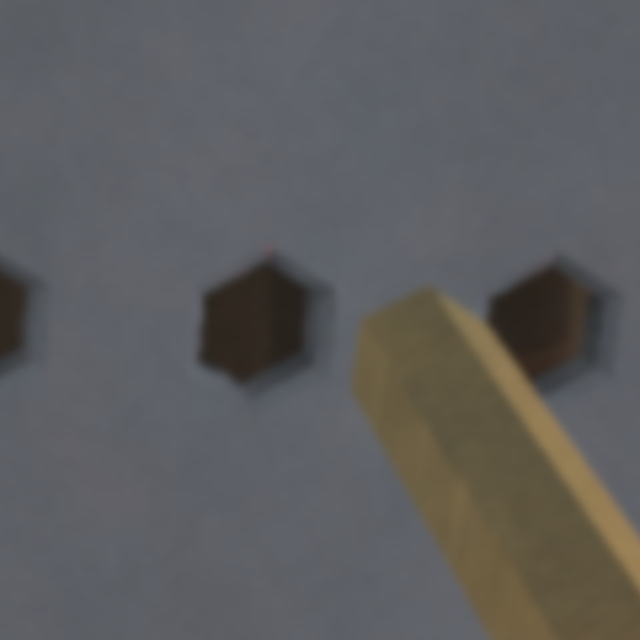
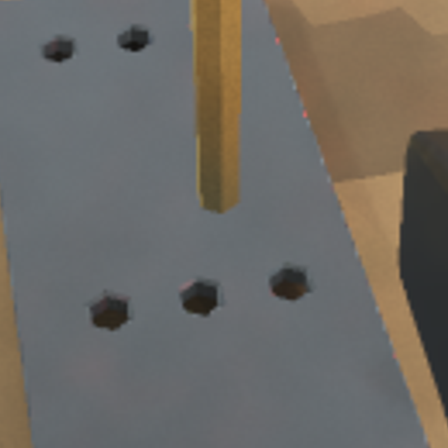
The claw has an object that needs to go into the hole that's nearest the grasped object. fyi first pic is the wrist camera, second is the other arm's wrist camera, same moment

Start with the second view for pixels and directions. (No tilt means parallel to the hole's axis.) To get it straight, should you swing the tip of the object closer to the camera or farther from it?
closer
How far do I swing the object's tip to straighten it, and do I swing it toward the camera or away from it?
4°, toward the camera
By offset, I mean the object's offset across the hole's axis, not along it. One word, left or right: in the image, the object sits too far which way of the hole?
right
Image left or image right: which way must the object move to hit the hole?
Image left
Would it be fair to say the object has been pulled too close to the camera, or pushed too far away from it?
pushed
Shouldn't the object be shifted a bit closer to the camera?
Yes
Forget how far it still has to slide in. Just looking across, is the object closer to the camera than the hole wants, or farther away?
farther away
